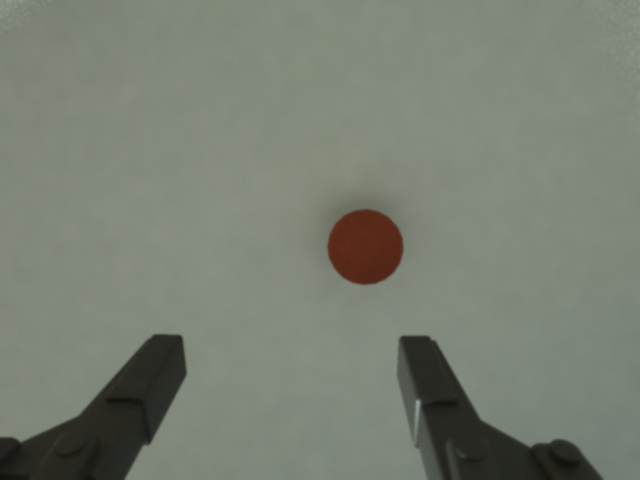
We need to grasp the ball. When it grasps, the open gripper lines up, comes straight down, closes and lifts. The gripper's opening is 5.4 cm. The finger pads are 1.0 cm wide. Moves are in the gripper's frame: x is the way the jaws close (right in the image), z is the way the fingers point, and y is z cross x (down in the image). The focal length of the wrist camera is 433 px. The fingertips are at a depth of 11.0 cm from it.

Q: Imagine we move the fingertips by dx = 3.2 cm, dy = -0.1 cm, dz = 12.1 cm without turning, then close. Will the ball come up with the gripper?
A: No
